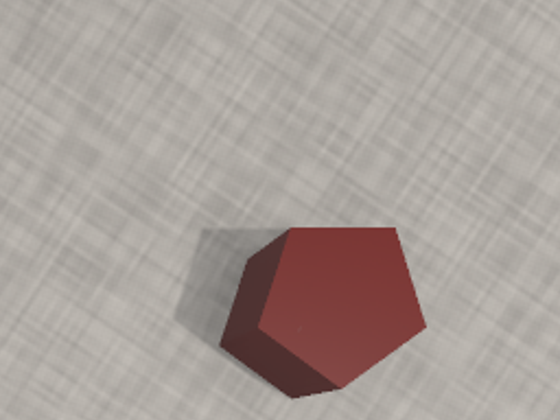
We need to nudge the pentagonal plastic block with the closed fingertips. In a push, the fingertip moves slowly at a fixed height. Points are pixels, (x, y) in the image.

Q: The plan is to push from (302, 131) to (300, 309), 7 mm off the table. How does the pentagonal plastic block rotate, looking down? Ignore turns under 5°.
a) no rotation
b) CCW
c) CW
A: a
